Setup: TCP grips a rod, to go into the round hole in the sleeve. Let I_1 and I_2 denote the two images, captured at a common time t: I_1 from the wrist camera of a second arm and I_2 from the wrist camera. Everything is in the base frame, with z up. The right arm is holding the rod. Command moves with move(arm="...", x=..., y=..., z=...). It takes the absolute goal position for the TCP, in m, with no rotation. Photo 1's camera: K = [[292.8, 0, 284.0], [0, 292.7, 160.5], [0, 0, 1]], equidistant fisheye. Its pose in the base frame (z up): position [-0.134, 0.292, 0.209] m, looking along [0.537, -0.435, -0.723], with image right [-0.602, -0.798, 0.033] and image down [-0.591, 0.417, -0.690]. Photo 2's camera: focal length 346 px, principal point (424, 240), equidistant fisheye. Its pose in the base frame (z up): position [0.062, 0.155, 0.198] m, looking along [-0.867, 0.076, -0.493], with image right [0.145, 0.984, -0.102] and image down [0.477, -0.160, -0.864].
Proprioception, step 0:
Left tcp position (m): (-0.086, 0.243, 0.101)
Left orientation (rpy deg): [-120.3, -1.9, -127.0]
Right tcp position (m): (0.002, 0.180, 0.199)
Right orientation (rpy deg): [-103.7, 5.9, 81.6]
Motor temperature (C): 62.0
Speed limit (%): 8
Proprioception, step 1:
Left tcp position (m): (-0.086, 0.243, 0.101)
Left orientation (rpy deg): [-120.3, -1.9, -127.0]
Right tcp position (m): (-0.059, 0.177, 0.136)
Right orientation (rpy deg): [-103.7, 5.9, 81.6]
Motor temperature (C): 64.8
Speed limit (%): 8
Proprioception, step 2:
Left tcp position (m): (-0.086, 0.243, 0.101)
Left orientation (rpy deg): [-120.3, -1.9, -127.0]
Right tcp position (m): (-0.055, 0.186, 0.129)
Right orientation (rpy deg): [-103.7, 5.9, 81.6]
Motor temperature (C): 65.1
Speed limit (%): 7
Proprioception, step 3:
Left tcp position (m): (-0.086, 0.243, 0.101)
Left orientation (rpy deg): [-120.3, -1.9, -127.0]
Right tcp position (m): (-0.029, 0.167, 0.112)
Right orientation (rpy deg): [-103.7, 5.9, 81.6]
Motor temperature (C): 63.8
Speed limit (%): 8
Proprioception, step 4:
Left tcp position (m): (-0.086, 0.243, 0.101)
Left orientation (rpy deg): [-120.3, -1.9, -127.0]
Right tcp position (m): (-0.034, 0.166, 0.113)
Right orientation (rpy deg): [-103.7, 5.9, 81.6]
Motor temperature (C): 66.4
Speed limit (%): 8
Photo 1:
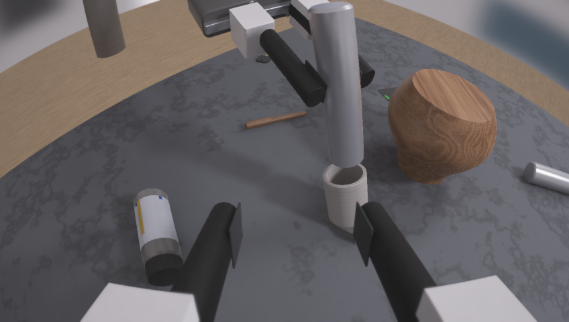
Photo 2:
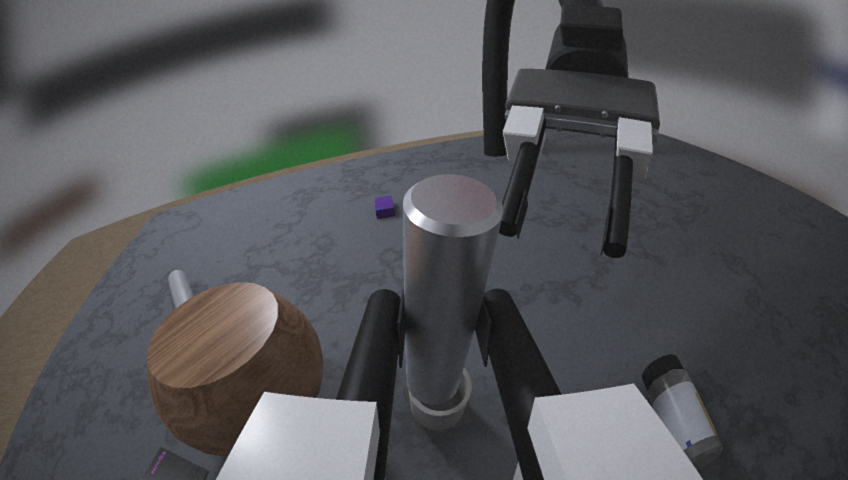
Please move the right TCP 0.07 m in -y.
move(arm="right", x=-0.034, y=0.096, z=0.113)

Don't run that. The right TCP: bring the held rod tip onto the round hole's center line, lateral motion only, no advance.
move(arm="right", x=-0.035, y=0.171, z=0.113)

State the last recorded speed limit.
8%
